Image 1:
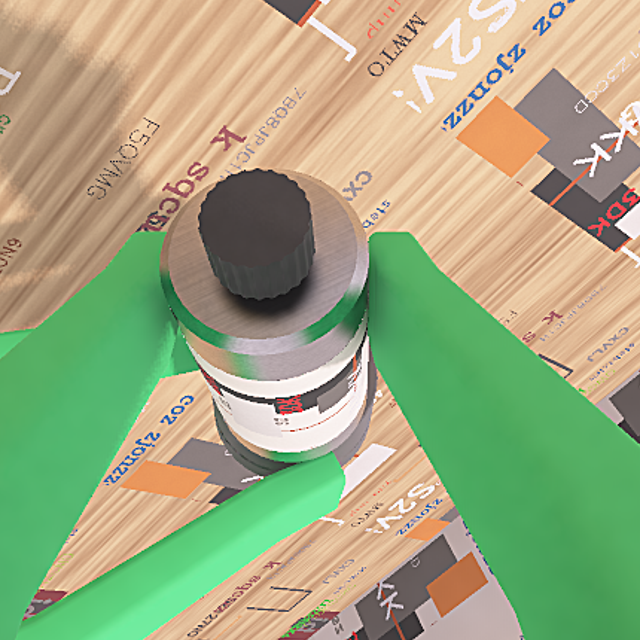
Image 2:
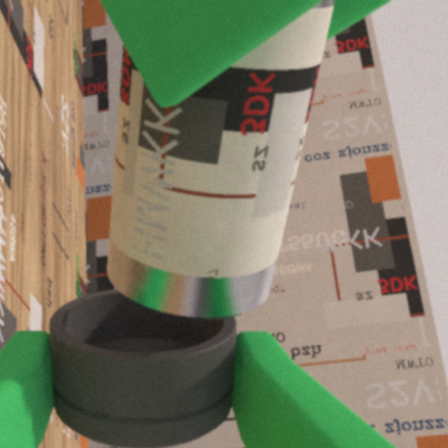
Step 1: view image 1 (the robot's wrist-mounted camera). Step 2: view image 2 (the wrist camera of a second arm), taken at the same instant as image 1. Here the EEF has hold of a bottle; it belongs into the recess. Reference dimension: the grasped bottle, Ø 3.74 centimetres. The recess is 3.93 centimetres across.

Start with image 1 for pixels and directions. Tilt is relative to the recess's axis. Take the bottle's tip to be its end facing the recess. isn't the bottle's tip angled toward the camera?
no

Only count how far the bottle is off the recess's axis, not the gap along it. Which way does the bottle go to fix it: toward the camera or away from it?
Away from the camera, 11.6 mm.

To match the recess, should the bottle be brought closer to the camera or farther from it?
Farther

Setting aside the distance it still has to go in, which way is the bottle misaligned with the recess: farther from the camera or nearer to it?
Nearer

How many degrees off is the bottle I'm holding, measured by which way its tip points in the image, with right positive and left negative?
4.8°

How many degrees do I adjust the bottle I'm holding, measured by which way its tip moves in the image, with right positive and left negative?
-4.8°
